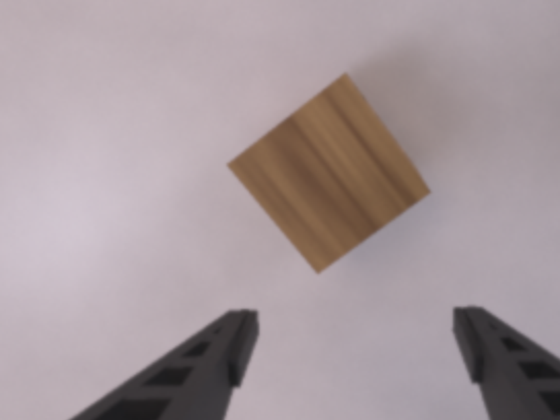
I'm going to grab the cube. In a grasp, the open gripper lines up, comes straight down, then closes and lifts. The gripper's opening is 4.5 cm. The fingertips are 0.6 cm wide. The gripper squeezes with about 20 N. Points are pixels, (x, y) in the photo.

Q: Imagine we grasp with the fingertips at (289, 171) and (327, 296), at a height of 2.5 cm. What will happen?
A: A finger hits the cube on the way in.
